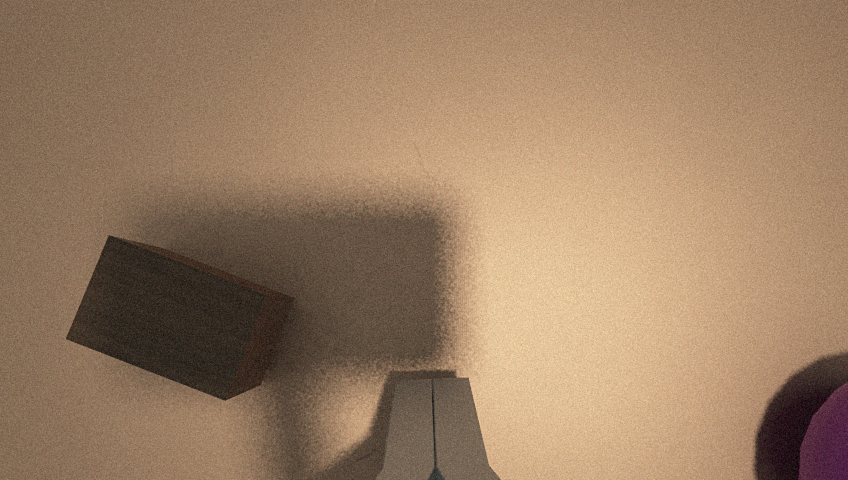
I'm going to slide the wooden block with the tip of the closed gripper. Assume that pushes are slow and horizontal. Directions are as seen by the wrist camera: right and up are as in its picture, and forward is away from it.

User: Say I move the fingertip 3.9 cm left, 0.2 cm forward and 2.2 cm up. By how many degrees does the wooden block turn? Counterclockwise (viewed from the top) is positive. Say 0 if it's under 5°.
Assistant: 16

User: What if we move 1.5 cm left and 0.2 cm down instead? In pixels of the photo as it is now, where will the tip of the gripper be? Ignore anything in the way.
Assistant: (367, 416)
